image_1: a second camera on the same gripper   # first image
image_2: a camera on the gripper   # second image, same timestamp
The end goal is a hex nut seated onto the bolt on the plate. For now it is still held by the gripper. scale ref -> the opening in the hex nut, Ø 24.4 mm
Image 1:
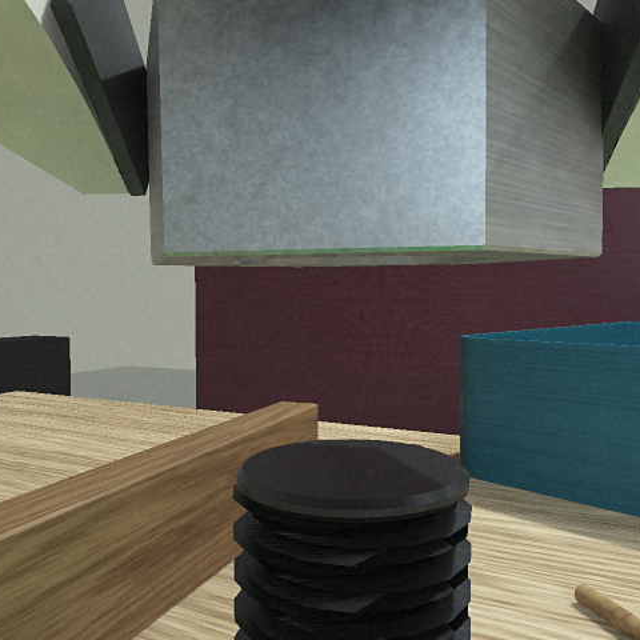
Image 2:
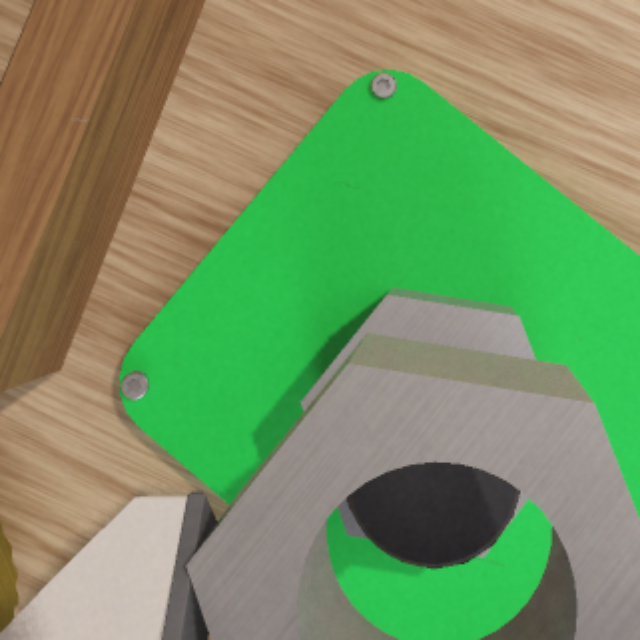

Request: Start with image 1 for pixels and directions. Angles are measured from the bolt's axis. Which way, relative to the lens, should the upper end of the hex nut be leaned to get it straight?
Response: Away from the lens
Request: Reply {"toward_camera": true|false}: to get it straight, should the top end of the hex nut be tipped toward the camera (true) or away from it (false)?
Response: {"toward_camera": false}
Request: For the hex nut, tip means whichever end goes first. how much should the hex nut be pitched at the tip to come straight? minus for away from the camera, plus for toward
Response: +2°
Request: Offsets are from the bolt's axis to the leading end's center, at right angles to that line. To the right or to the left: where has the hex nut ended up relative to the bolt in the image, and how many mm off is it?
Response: To the right, 0.7 mm
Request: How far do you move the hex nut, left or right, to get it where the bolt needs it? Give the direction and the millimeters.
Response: 0.7 mm left
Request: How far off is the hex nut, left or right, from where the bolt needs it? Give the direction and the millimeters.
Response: 0.7 mm right
